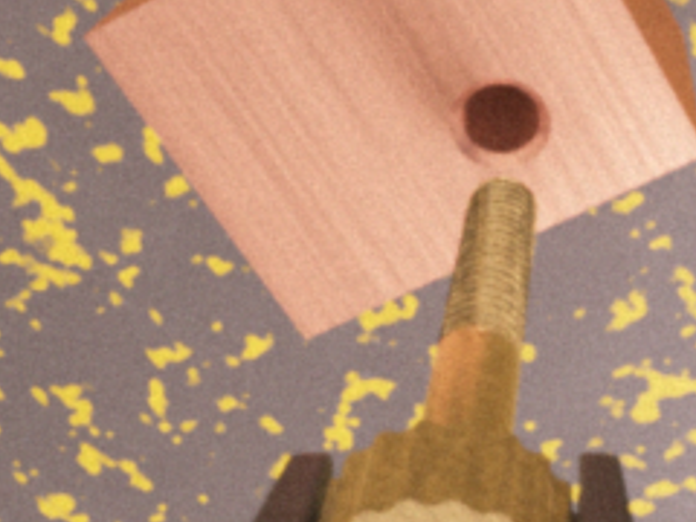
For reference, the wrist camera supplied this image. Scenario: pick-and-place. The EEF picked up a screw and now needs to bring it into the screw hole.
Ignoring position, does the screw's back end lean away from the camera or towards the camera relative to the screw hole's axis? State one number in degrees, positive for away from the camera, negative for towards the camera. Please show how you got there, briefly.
If it were straight, the screw would be seen about 32° from end-on
It's seen about 34° from end-on
Its back end leans 34 - 32 = 2° away from the camera, so its tip points towards the camera
So: 2
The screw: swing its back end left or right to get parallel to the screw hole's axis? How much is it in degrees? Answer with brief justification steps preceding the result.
Tip at (503, 205)
50 mm back along its center line: (466, 434)
If it were straight, that would be at (472, 422)
The difference has a component of 5.0 px left
At about 8.1 px/mm, that's 5.0 / 8.1 = 0.6 mm
Its back end leans asin(0.6 / 50) = 1° that way, so its tip points right
So: right, 1°
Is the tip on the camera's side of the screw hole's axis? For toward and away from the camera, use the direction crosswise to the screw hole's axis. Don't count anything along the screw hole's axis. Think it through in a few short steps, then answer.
Tip at (503, 205), screw hole at (500, 124)
Gap along the axis ≈ 9.1 mm
Pushed straight in, it lands at (507, 177)
Its miss has a component of 51.6 px away from the camera
Scale that way ≈ 5.16 px/mm
Offset = 51.6 / 5.16 = 10.0 mm
So: no
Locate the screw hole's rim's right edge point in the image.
(539, 129)
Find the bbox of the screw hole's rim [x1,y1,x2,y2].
[460, 88, 539, 159]
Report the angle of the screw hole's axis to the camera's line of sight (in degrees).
28°
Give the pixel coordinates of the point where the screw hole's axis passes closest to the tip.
(495, 150)
